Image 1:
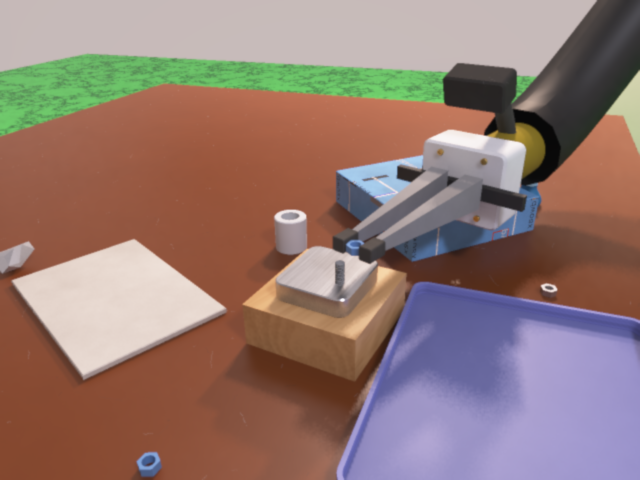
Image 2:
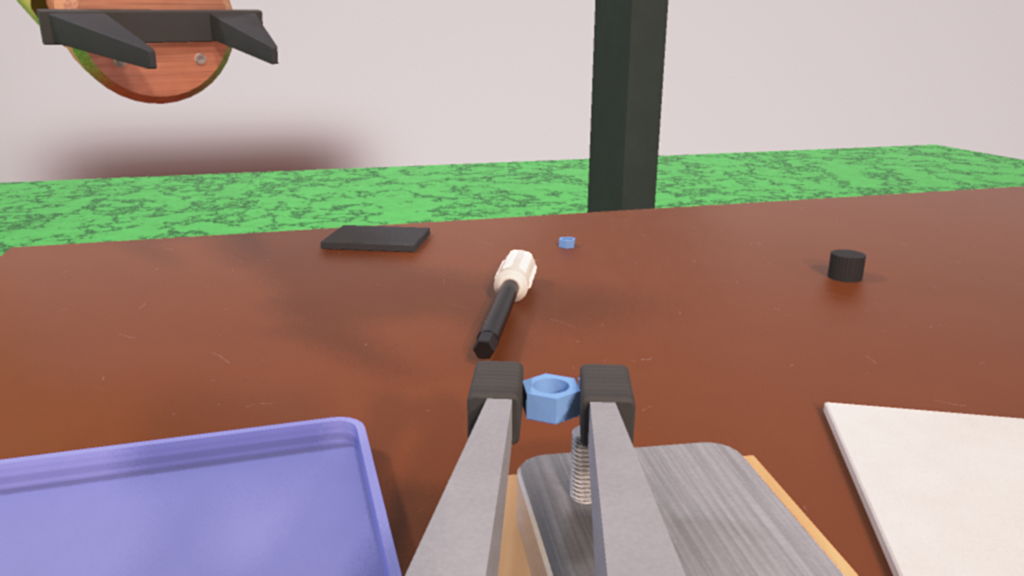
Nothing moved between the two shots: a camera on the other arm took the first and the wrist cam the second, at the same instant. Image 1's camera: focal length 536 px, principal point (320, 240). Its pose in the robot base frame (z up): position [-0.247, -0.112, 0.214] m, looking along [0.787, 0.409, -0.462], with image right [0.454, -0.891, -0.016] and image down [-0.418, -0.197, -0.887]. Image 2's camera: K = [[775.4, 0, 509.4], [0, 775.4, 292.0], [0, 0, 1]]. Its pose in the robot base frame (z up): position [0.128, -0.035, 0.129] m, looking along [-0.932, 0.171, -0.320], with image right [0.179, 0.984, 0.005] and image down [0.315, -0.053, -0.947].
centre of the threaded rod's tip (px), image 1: (339, 262)
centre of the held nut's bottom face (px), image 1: (355, 252)
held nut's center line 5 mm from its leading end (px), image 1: (355, 244)
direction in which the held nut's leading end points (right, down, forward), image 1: [0.03, 0.88, 0.48]
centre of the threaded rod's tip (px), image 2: (587, 431)
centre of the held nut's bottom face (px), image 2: (550, 411)
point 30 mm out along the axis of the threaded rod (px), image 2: (593, 282)
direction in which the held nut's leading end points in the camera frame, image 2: [0.00, 0.95, 0.30]
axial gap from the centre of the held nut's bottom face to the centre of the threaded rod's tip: 7.0 mm
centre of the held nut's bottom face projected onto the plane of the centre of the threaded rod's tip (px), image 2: (549, 445)
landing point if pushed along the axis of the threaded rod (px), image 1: (355, 262)
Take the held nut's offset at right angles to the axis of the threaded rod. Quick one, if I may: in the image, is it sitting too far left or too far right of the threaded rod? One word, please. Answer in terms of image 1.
right
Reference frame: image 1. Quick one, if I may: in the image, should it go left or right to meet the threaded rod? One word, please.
left
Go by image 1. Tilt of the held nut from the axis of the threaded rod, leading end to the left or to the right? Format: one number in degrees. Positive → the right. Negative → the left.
+0.7
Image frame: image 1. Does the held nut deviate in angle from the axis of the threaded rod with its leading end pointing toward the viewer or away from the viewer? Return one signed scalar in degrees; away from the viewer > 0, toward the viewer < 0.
+1.2
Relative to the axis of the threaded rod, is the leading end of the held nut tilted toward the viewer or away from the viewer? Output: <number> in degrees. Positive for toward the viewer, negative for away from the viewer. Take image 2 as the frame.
+1.3
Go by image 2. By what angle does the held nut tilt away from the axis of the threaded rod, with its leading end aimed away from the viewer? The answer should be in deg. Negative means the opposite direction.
-1.3
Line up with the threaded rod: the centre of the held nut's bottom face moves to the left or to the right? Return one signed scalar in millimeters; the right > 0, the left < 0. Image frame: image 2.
+7.0
